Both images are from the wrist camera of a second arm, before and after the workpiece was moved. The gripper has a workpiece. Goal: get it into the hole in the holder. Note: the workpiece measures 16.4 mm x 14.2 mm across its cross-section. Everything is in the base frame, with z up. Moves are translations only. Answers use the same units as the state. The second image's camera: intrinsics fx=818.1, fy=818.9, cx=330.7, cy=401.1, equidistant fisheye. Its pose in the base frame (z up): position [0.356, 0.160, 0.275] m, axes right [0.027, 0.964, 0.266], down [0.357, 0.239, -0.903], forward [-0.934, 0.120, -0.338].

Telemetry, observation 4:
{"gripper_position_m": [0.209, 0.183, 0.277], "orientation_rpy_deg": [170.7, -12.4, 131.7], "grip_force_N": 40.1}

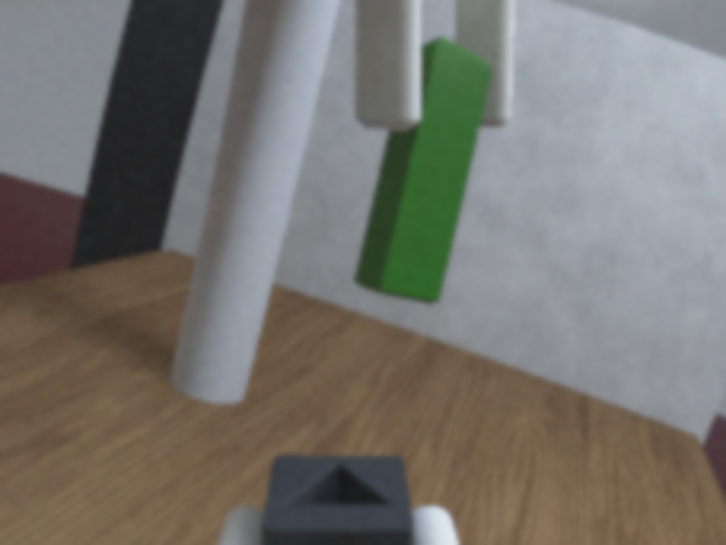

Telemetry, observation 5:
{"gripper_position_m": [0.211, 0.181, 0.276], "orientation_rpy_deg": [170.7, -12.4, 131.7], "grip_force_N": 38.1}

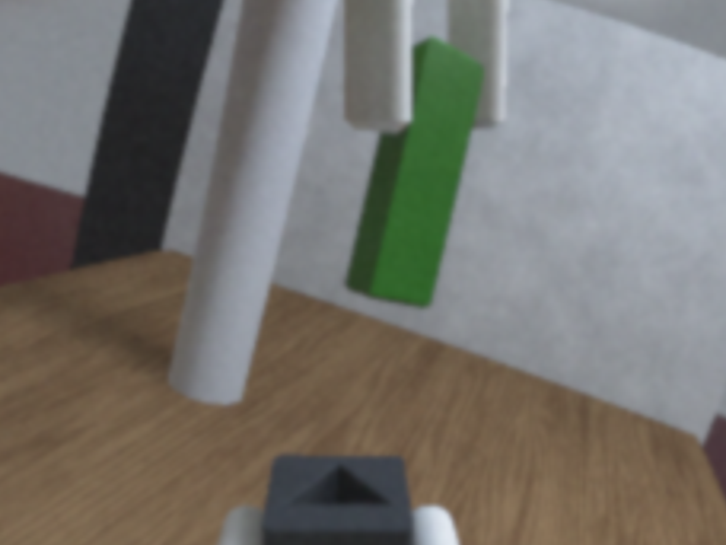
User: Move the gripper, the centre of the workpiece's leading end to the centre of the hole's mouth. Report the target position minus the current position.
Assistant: [0.009, 0.001, -0.033]

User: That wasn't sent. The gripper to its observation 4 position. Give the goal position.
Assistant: [0.209, 0.183, 0.277]
